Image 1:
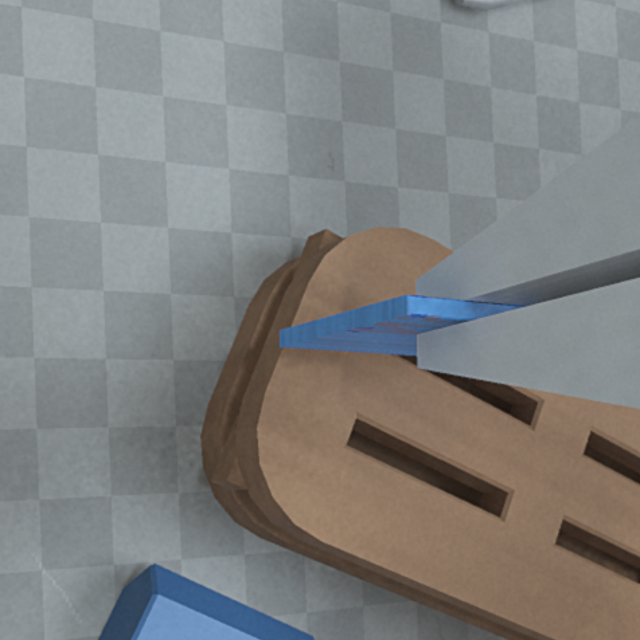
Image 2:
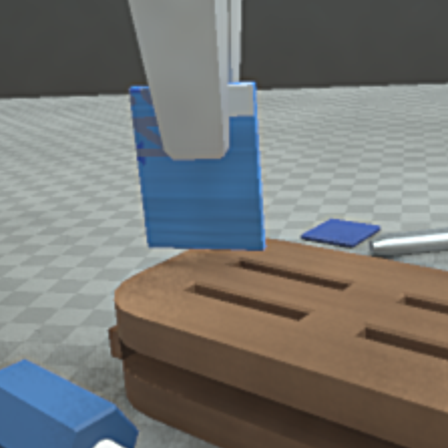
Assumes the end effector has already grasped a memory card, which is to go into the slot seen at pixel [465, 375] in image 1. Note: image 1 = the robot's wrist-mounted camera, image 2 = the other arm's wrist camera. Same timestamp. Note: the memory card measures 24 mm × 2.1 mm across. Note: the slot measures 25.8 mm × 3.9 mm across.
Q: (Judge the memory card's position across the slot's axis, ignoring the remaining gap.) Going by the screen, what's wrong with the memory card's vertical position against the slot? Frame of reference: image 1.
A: It's high
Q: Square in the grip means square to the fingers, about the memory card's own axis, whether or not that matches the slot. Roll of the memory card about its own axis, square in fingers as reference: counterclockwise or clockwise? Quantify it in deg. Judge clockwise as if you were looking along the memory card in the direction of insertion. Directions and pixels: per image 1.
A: clockwise, 1°
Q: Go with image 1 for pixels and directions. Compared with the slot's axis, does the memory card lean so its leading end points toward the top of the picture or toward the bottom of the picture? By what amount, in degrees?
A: up, 1°
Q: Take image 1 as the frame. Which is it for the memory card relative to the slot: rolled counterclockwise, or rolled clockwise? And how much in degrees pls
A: counterclockwise, 23°
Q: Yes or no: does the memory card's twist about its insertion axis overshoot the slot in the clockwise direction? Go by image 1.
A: No
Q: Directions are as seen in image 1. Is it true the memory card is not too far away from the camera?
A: Yes
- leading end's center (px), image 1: (367, 344)
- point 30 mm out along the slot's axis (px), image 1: (603, 351)
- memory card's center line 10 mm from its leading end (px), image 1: (405, 336)
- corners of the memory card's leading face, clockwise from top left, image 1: (279, 330), (448, 342), (448, 358), (279, 347)
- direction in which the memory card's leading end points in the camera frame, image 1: [-0.55, 0.03, 0.84]
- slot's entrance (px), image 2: (287, 272)
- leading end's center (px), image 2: (205, 247)
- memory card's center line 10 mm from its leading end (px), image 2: (201, 199)
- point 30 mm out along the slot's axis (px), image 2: (280, 114)
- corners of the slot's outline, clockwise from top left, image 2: (228, 264), (239, 257), (352, 281), (341, 289)
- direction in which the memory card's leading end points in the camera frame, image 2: [0.07, 0.94, 0.32]
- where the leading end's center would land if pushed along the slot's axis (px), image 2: (207, 263)
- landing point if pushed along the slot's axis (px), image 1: (355, 347)
